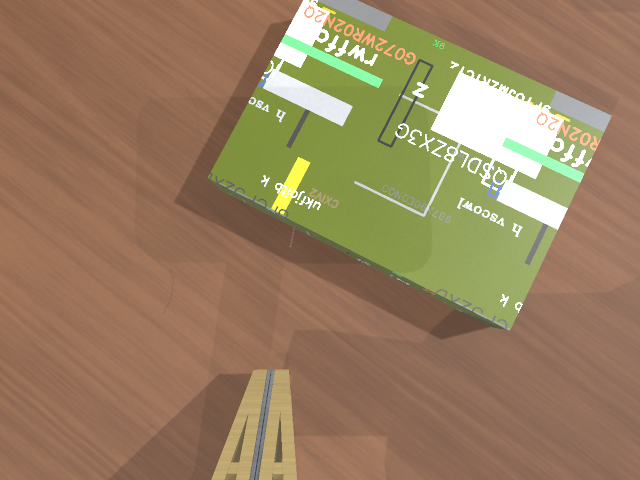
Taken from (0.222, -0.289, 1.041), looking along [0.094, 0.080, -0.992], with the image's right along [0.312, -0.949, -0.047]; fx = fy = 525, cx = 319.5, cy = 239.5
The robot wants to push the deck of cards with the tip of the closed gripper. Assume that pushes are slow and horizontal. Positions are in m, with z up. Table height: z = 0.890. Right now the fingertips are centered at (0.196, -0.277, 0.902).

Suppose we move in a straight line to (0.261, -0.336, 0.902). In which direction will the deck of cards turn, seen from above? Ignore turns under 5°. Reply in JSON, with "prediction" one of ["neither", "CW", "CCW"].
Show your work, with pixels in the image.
The push goes from (272, 383) to (561, 215).
In the image, it goes mostly right.
The center of mass is at (403, 156).
The push's line passes below the center of mass.
Pushing right, below the center of mass, turns it counterclockwise.
Answer: {"prediction": "CCW"}
